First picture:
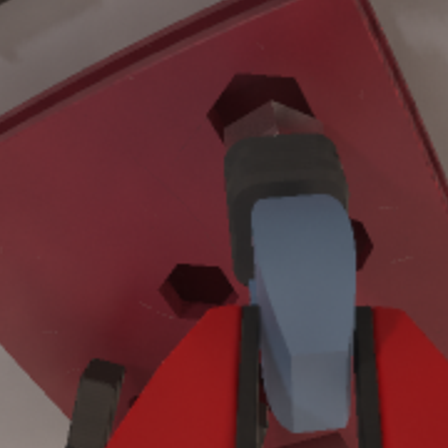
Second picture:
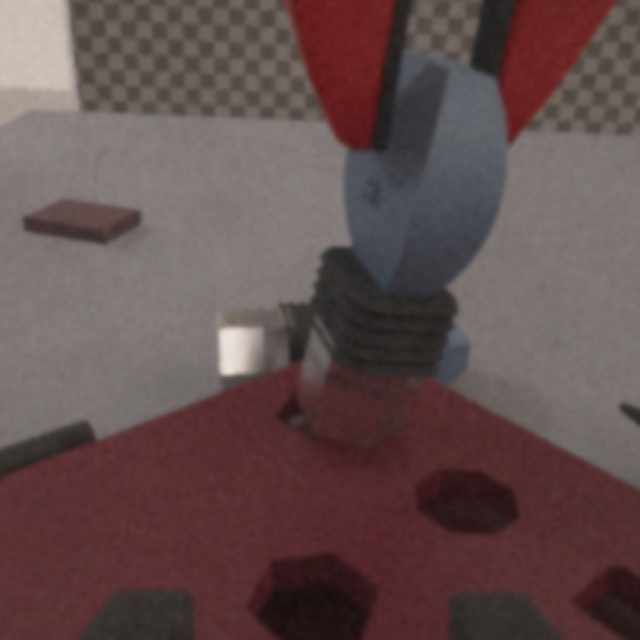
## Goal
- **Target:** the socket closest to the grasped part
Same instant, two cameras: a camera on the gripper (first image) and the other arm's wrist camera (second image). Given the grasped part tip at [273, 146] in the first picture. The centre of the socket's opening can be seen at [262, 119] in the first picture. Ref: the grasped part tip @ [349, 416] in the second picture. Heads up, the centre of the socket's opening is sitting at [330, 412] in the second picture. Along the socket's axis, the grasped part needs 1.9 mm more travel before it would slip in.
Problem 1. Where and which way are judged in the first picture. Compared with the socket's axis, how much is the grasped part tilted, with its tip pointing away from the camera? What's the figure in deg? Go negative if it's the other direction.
-0.8
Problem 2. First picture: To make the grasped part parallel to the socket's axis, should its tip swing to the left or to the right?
right
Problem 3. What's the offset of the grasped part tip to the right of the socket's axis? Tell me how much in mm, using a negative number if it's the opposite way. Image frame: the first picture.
2.9
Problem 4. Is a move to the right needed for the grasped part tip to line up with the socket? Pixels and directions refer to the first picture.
no
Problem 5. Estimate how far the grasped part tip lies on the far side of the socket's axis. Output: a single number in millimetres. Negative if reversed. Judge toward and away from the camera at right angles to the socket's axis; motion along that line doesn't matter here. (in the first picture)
4.4
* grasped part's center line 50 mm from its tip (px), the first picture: [307, 328]
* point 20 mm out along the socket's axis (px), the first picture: [252, 172]
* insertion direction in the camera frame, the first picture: [0.06, -0.71, 0.70]
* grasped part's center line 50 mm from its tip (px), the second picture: [424, 148]
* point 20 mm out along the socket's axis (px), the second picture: [335, 317]
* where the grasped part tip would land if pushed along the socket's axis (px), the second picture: [349, 425]
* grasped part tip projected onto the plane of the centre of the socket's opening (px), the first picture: [274, 141]
